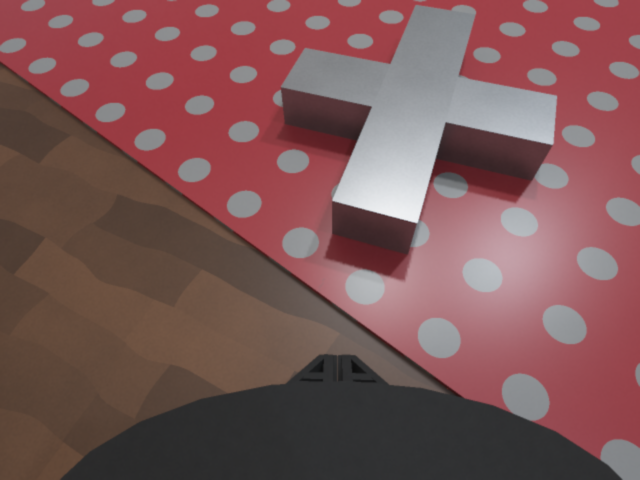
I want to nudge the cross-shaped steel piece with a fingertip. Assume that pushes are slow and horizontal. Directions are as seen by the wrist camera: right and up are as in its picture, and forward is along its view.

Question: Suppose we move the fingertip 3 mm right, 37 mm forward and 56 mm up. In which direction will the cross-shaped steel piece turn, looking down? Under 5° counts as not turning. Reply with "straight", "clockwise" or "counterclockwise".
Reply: clockwise
